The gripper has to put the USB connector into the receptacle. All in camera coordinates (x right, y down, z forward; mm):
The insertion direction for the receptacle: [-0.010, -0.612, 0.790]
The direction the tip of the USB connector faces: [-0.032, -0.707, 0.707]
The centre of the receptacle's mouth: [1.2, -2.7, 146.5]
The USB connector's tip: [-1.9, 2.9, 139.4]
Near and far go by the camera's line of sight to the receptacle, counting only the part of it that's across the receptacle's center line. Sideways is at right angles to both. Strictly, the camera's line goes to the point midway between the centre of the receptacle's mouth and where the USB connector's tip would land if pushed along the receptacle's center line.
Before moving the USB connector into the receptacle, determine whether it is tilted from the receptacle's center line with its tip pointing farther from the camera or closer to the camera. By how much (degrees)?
7° closer
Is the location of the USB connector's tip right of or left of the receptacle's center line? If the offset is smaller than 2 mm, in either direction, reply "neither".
Left
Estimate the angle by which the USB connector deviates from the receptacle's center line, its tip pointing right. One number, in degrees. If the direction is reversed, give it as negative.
-1
